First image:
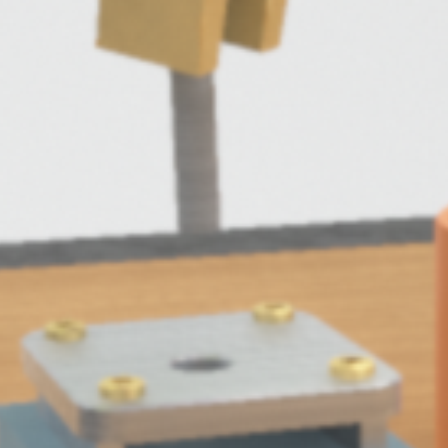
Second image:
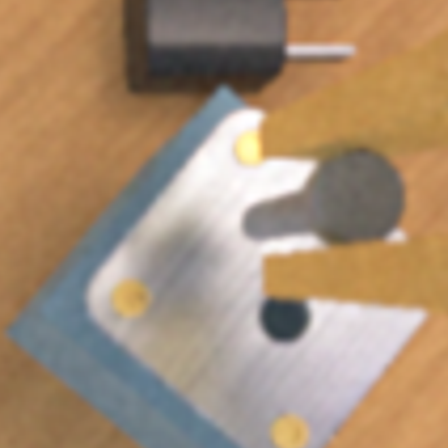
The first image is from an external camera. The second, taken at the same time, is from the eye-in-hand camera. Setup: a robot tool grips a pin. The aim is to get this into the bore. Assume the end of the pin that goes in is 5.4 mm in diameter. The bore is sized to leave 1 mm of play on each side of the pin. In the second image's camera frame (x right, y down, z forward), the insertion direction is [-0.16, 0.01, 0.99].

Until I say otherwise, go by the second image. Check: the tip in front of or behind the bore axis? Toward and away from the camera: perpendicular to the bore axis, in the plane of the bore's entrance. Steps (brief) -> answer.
The second image: tip at [260, 221], bore at [285, 316]
The first image: tip at [199, 227], bore at [201, 363]
Let g be the gap along the axis, d the offset away from the second image's camera, and s the offset downward in the second image
s ≈ -12.8 mm
In the second image it looks -0.7 mm out along the axis: 0.31 g + 0.94 d + 0.12 s = -0.7
In the first image it looks 16.6 mm out along the axis: 0.97 g - 0.07 d - 0.24 s = 16.6
Solving: g = 13.7 mm, d = -3.6 mm
Answer: in front
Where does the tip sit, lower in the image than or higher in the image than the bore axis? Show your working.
Tip at [260, 221], bore at [285, 316]
Gap along the axis ≈ 13.7 mm
Pushed straight in, it lands at [232, 235]
Its miss has a component of 93.6 px toward the top of the picture
Scale that way ≈ 7.29 px/mm
Offset = 93.6 / 7.29 = 12.8 mm
Answer: higher
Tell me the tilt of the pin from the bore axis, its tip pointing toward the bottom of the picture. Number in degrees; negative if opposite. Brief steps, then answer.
Tip at [260, 221]
30 mm back along its center line: [350, 200]
If it were straight, that would be at [346, 180]
The difference has a component of 20.1 px toward the bottom of the picture
At about 9.94 px/mm, that's 20.1 / 9.94 = 2.0 mm
Its rear end leans asin(2.0 / 30) = 4° that way, so its tip points toward the top of the picture
Answer: -4
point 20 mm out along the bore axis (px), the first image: [197, 196]
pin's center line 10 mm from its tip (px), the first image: [195, 147]
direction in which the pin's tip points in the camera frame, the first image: [0.08, 0.95, 0.30]
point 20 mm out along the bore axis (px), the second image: [336, 306]
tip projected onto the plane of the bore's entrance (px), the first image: [201, 336]
